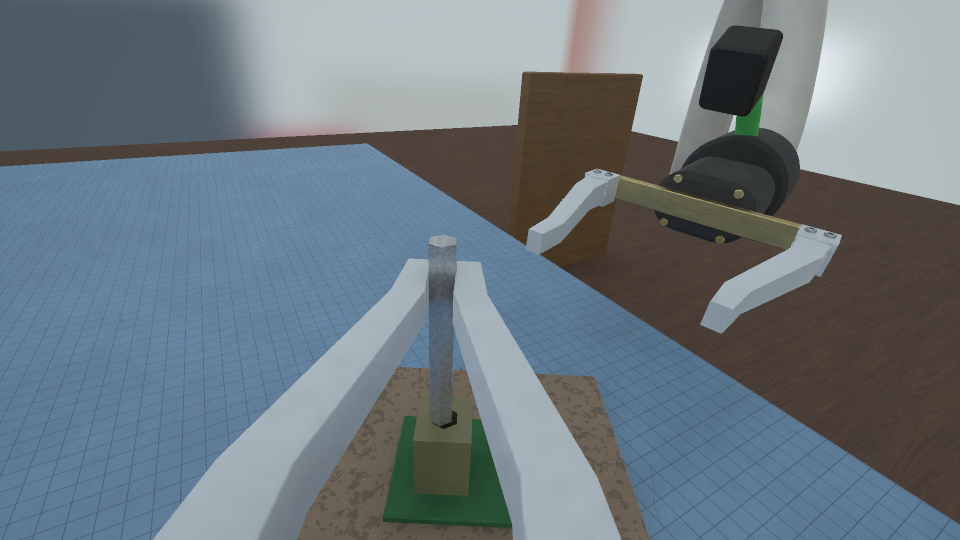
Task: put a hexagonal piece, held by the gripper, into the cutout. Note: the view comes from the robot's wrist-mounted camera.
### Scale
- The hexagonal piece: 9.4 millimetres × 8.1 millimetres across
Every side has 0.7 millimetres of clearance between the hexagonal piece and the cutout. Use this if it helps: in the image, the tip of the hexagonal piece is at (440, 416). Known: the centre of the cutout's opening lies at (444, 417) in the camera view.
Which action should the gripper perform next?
Shift the hexagonal piece 1.4 mm to the right. Then slide it straight in.
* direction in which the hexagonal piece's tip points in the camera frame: [-0.04, 0.88, 0.47]
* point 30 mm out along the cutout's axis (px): (445, 355)
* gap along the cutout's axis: 0.1 mm
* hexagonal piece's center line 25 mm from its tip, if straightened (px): (441, 365)
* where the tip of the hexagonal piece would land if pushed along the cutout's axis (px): (440, 417)
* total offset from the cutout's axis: 1.5 mm
